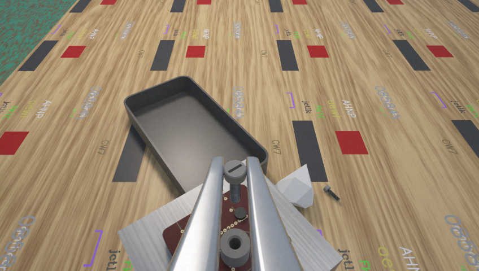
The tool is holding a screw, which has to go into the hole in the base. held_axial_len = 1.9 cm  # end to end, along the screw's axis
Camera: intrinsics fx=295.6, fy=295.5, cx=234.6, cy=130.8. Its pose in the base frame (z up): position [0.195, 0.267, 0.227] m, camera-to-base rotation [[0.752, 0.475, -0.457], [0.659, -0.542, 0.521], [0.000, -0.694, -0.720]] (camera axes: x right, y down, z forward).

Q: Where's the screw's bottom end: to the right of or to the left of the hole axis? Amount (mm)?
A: 0.0 mm
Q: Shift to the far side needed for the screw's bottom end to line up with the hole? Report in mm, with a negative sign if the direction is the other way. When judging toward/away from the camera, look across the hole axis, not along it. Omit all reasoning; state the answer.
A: -0.6
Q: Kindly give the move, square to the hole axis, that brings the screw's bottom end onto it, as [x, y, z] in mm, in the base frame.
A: [0.4, -0.5, 0.0]
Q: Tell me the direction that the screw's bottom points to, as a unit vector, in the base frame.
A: [0.00, 0.00, -1.00]
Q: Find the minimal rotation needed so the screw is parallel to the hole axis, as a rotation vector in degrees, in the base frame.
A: [0, 0, 0]
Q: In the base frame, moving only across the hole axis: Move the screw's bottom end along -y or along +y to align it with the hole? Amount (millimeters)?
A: -y, 0.5 mm
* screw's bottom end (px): (235, 199)
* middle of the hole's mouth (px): (235, 242)
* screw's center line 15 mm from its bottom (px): (235, 175)
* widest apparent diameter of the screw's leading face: 11 px
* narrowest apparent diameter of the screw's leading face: 9 px
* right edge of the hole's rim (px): (241, 242)
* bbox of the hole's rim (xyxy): [229, 237, 241, 248]
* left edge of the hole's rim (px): (229, 242)
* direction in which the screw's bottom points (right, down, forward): [0.00, 0.69, 0.72]
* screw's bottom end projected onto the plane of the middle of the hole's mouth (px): (235, 241)
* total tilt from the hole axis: 0.0 deg
